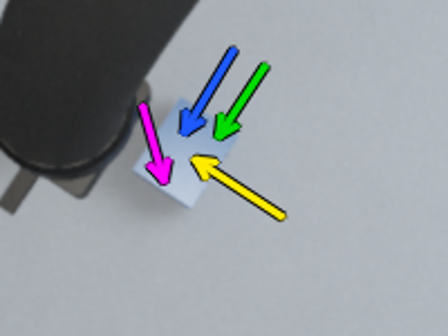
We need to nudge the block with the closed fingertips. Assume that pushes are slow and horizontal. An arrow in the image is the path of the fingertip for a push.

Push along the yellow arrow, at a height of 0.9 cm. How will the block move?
It slides along with almost no turn.

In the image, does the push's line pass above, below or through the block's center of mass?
Through it

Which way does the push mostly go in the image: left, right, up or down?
left

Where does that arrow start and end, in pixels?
From (281, 216) to (195, 159)
